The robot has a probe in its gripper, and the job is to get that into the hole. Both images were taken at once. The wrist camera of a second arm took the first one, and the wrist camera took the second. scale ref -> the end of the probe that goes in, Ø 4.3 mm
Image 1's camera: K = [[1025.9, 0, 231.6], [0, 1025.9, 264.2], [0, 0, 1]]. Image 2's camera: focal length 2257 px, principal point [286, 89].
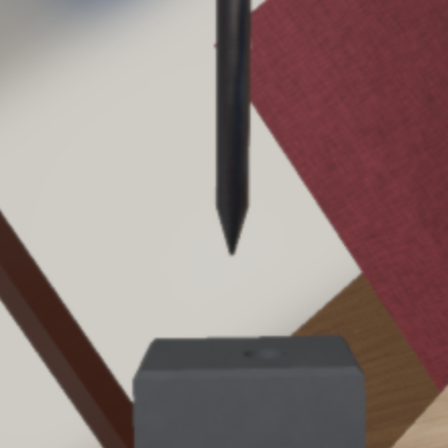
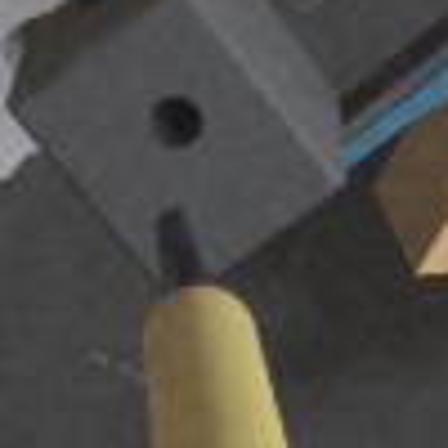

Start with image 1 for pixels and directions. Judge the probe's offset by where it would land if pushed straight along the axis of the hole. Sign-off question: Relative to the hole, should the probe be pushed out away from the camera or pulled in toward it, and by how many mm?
In toward the camera, 2.6 mm

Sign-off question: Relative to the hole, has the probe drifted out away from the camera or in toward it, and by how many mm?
Out away from the camera, 2.6 mm

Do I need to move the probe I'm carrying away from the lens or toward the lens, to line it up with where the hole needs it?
I need to move it toward the lens.

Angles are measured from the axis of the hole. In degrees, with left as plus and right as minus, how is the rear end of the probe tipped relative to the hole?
-1.7°

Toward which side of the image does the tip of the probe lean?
Left

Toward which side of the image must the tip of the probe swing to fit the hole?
Right

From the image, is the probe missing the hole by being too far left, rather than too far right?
Yes

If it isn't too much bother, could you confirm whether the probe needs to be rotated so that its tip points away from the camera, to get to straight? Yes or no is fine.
No

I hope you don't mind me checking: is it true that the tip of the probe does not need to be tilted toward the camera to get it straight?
No

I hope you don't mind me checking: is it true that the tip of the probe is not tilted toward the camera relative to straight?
Yes
